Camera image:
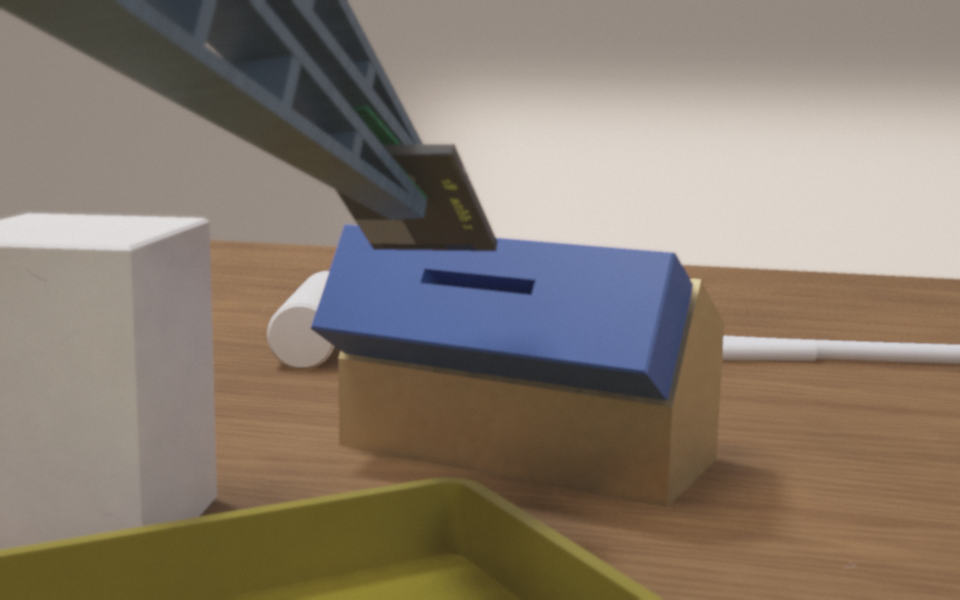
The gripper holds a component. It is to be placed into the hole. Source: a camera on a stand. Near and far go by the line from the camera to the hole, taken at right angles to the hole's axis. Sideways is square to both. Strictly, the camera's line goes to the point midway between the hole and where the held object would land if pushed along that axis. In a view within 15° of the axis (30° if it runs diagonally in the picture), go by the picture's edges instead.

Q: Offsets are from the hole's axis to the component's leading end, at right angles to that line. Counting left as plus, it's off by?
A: 1.1 mm

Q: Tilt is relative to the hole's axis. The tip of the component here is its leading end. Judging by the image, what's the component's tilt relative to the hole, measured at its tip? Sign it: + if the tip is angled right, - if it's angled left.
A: -9°

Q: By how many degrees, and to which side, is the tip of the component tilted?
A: 9° to the left

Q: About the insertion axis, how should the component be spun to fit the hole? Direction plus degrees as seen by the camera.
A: CW 9°

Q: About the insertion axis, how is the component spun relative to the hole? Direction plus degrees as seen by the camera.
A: CCW 9°

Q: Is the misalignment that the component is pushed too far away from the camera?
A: No

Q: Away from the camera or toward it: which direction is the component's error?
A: Toward the camera.

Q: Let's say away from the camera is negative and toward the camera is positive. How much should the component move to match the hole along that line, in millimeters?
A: -0.8 mm
